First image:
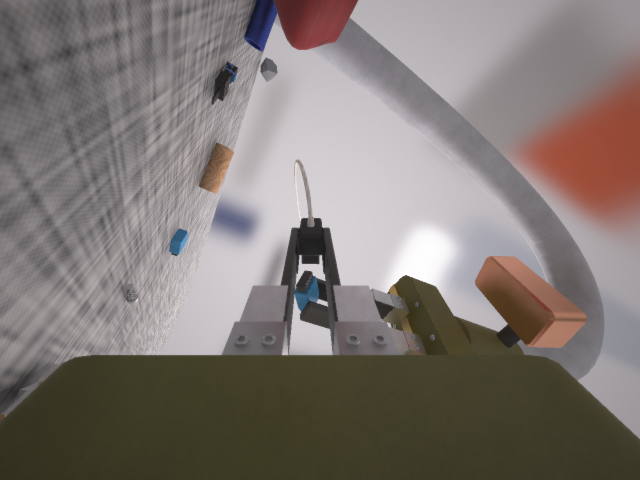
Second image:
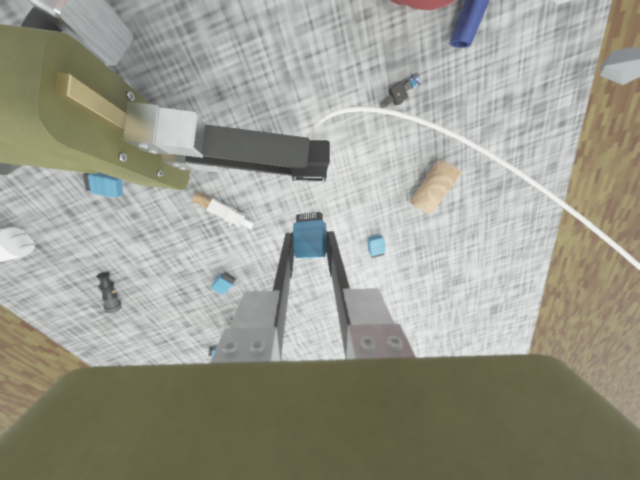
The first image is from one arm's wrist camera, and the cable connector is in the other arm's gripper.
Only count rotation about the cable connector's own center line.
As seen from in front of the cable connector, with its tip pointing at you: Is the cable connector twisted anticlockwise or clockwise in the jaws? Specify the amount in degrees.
21° clockwise
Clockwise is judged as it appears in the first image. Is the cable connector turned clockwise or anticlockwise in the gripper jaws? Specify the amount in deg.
21° clockwise
